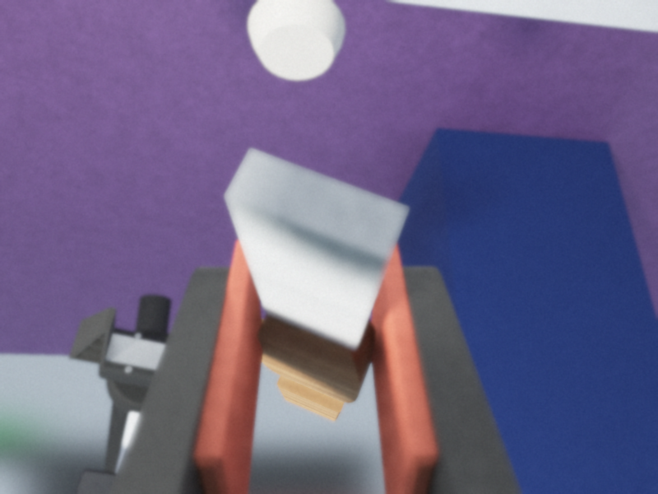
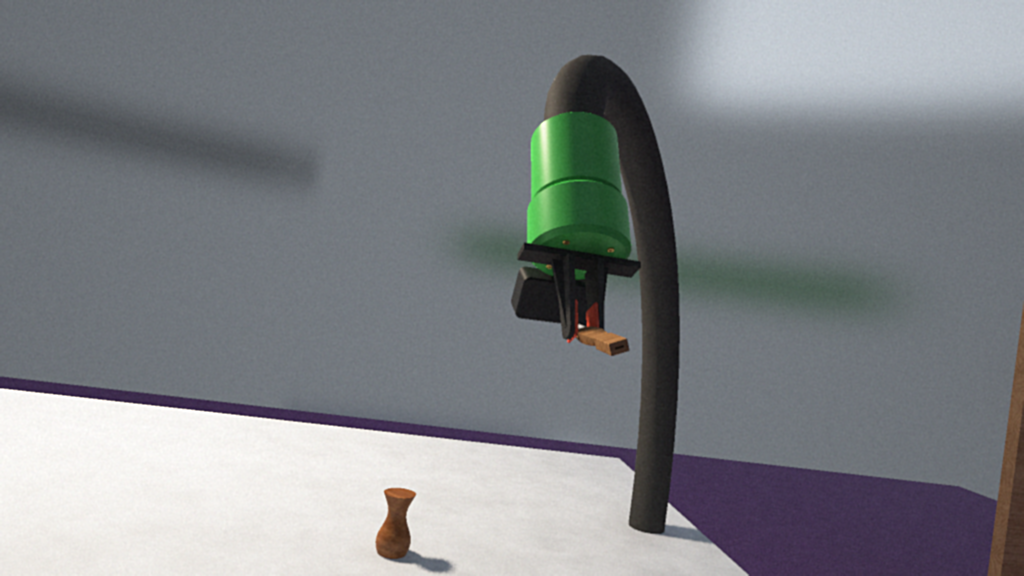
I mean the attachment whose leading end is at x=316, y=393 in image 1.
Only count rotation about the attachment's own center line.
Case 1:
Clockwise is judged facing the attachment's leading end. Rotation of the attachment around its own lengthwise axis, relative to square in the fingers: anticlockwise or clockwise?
Anticlockwise

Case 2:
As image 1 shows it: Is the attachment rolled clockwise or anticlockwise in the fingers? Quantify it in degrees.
23° clockwise
